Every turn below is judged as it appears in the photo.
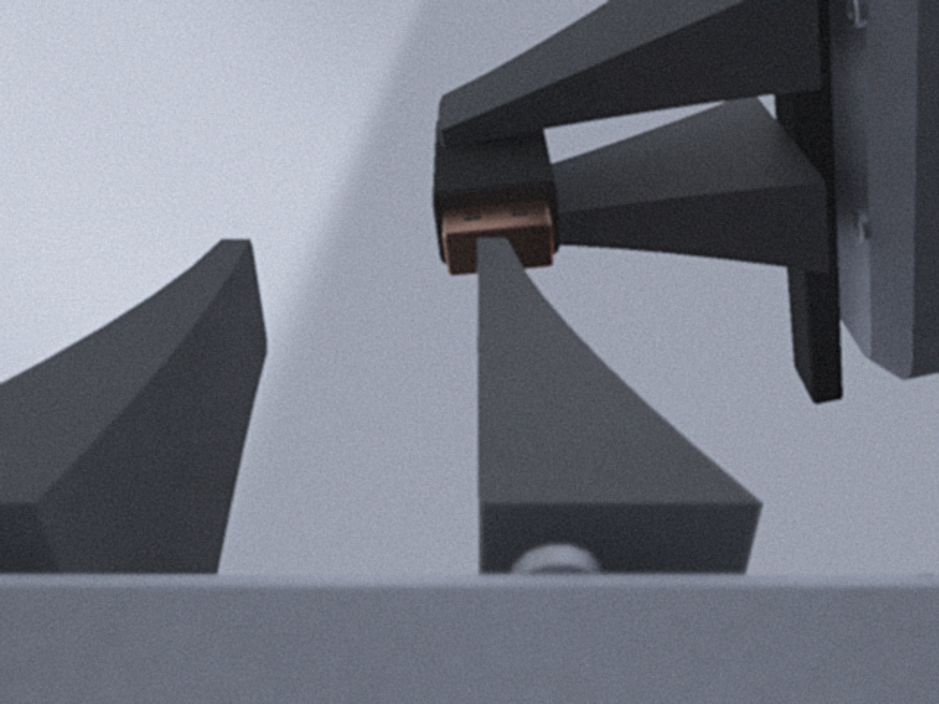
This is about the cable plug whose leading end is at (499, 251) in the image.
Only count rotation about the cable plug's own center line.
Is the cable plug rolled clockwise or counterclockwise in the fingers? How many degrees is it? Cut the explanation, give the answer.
Clockwise, 9°
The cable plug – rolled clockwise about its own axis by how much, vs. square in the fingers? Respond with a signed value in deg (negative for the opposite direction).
9
